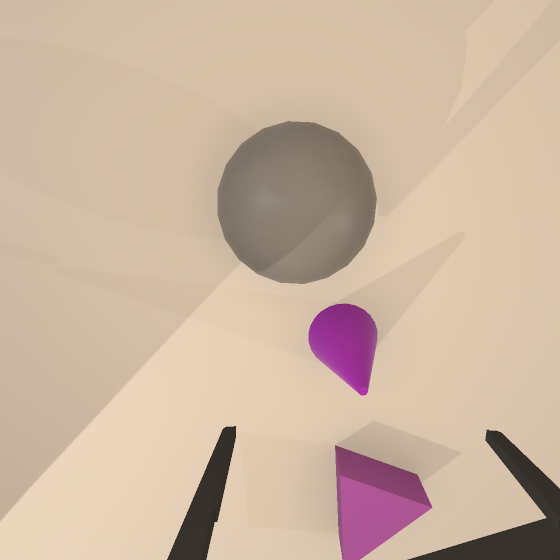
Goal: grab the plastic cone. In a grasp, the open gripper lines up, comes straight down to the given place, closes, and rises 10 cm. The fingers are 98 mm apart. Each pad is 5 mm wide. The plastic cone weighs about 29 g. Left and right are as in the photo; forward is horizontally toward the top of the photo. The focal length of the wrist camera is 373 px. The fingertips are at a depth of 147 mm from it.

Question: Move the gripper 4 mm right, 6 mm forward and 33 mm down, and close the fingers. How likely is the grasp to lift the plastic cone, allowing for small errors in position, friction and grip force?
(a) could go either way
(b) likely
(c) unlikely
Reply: b

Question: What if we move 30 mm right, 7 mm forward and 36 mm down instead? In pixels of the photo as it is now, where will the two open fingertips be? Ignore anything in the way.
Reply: (308, 373) and (512, 375)

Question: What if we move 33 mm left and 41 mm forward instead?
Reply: (145, 333) and (408, 335)

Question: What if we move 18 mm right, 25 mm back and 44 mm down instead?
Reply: (283, 422) and (472, 425)

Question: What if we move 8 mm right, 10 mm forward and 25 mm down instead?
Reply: (260, 378) and (477, 380)

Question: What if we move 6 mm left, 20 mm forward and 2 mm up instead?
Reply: (218, 388) and (479, 391)

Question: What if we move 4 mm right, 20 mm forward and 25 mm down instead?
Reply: (251, 357) and (472, 359)

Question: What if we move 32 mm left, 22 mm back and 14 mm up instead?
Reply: (148, 504) and (409, 509)
